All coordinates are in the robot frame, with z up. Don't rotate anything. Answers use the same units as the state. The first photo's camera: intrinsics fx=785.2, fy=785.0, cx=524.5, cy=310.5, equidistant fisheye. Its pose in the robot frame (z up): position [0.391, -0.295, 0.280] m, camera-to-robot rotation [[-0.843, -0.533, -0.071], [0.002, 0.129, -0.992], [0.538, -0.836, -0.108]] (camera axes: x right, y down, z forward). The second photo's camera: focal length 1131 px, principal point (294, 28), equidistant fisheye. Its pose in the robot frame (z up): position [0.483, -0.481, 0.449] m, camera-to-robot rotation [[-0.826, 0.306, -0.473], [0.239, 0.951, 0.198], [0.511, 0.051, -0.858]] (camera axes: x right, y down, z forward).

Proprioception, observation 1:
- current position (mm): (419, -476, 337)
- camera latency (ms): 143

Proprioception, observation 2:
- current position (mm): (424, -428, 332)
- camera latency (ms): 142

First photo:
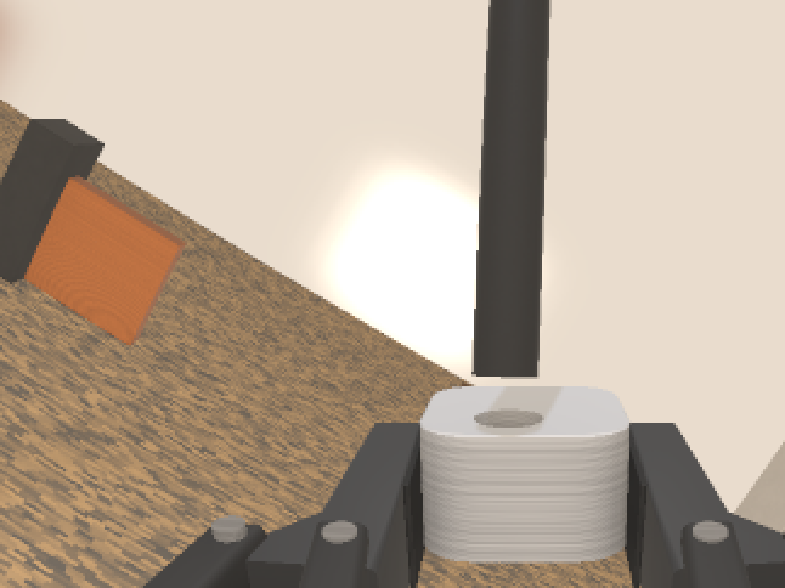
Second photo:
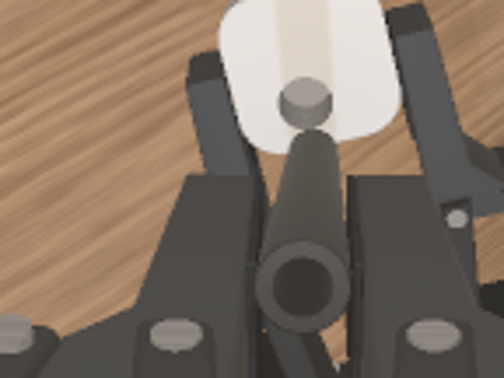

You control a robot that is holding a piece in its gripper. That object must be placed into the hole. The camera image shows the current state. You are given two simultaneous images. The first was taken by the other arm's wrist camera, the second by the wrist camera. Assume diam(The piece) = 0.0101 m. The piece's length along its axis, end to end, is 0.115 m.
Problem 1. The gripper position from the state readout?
(424, -428, 332)

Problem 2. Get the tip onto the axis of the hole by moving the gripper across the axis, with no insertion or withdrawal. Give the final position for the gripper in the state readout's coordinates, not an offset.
(424, -436, 332)
